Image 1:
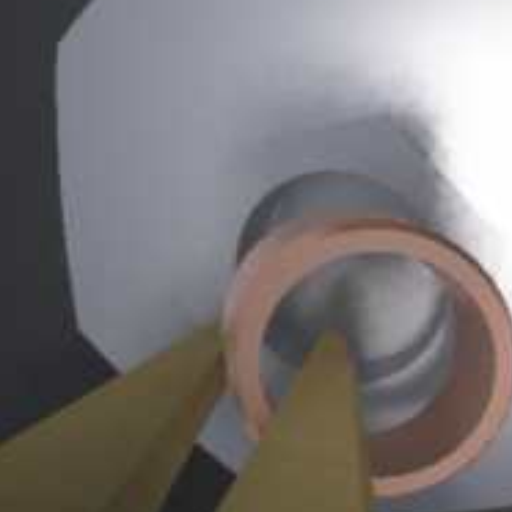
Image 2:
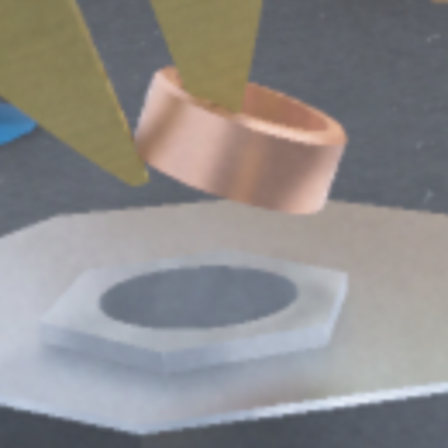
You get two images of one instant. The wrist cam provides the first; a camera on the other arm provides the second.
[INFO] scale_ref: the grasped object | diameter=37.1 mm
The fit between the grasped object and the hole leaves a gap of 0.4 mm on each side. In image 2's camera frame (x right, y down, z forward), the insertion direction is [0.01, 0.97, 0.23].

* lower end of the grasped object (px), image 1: (355, 337)
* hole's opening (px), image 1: (338, 279)
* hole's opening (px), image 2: (199, 295)
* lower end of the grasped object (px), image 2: (228, 173)
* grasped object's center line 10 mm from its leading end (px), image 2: (245, 123)
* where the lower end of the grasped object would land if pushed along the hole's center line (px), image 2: (233, 299)
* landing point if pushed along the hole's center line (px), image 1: (375, 303)
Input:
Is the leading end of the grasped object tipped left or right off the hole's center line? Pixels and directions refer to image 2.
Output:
left
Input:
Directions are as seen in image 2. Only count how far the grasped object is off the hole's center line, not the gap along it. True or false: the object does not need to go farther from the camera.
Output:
False
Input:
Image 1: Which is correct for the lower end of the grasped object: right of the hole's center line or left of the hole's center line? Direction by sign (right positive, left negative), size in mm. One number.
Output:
6.4
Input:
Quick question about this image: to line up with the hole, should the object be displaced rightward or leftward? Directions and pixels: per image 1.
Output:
It should be displaced leftward.
